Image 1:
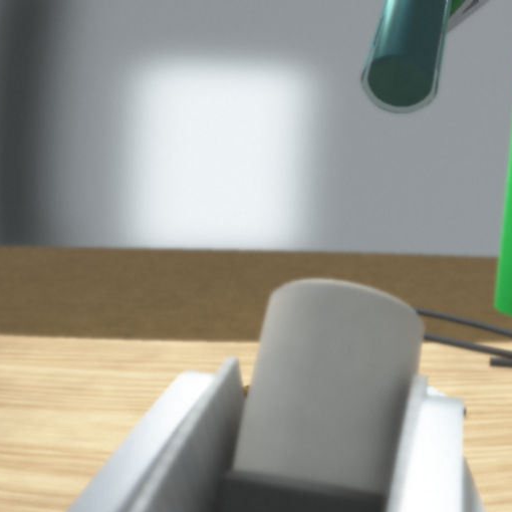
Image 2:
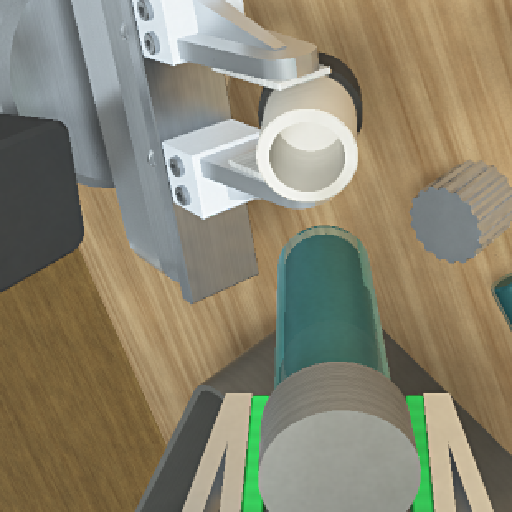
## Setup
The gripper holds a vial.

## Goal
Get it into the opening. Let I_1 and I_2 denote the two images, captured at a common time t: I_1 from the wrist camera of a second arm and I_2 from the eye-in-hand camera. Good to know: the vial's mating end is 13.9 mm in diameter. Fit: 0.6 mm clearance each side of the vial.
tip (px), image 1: (398, 88)
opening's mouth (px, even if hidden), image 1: (346, 315)
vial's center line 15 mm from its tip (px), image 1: (409, 39)
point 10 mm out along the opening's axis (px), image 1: (360, 248)
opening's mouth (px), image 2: (307, 157)
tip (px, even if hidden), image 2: (323, 264)
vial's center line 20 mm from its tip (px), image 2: (328, 332)
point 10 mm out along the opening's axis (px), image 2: (305, 178)
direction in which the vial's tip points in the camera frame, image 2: [-0.05, -0.37, 0.93]
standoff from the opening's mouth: 45.5 mm
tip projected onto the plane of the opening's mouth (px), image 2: (326, 149)
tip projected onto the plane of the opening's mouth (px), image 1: (342, 326)
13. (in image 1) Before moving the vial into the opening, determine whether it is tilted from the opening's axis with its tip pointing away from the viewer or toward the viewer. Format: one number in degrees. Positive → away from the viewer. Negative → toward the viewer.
-4
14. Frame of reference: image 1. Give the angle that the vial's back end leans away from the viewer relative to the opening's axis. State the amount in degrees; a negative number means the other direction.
4
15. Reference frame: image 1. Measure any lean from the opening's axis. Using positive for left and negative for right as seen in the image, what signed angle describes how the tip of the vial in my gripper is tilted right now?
-2°
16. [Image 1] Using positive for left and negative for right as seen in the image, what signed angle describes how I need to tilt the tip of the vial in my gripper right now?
2°
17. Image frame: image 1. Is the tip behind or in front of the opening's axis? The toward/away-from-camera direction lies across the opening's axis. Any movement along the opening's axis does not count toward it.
behind
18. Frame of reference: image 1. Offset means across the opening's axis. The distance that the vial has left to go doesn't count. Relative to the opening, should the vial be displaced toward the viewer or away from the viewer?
Toward the viewer
